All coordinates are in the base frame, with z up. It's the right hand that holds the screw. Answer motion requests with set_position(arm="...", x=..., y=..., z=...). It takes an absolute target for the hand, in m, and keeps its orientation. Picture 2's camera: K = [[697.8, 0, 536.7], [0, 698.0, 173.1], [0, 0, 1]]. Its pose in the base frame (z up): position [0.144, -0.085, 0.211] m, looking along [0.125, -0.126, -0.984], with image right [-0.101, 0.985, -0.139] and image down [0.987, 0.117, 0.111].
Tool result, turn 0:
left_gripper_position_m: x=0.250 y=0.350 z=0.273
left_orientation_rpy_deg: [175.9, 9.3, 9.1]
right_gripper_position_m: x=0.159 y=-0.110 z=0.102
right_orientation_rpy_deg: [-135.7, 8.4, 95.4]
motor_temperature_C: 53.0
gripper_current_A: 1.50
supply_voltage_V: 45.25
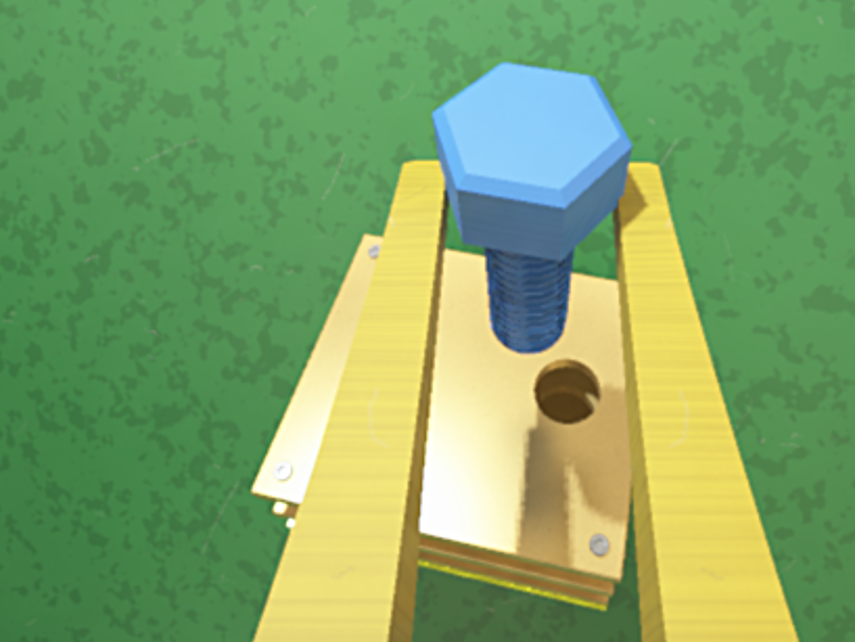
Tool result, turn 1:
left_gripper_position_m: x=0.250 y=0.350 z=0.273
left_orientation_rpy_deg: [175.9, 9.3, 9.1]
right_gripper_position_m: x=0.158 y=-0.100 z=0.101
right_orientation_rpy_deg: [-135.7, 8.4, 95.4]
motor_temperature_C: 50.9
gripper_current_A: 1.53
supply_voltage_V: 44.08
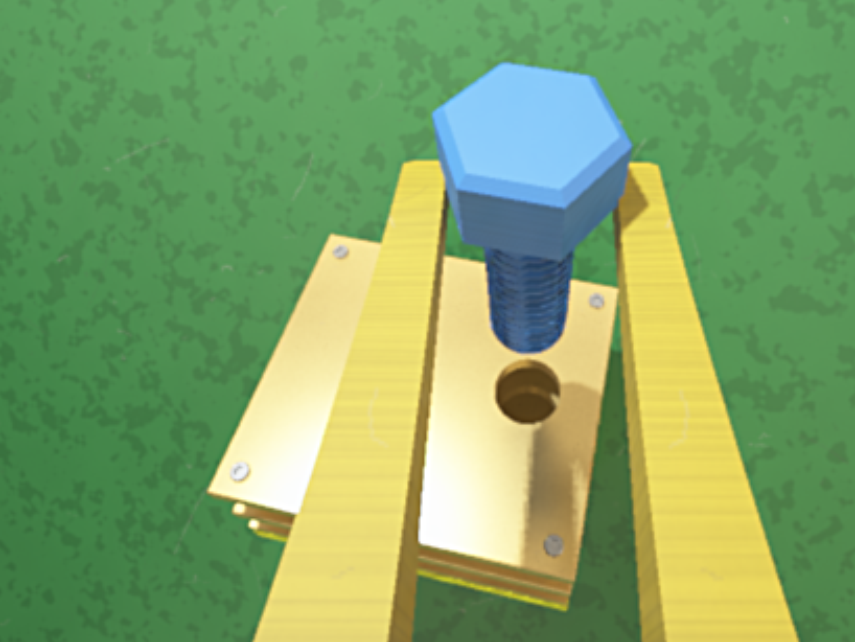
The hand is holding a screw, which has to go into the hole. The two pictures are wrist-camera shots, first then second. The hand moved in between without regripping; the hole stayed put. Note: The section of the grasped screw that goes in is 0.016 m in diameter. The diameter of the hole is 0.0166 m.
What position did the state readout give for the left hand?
x=0.250 y=0.350 z=0.273
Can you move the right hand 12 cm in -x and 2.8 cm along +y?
set_position(arm="right", x=0.038, y=-0.072, z=0.101)
